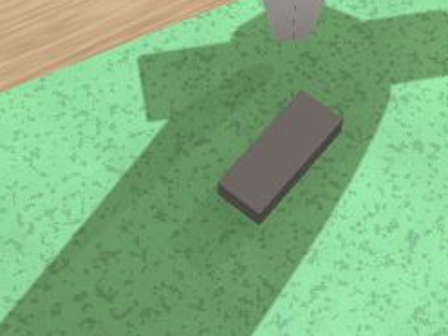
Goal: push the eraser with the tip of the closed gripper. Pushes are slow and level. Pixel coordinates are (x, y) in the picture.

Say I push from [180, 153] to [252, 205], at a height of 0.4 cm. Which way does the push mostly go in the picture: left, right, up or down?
right

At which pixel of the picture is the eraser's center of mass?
[280, 156]

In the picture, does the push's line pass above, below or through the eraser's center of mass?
Below it

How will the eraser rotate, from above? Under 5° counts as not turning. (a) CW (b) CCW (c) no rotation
b
